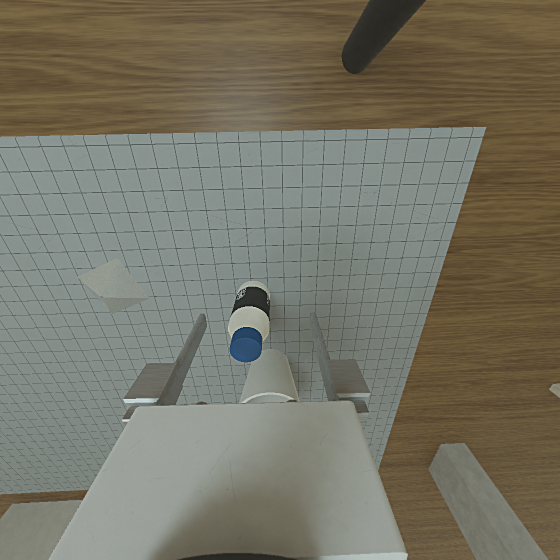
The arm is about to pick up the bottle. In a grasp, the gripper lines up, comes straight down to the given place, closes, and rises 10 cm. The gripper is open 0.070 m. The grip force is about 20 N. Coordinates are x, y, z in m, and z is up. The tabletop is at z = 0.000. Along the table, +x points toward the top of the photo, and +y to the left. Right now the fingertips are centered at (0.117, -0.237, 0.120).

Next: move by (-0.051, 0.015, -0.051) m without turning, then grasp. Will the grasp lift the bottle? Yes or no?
Yes
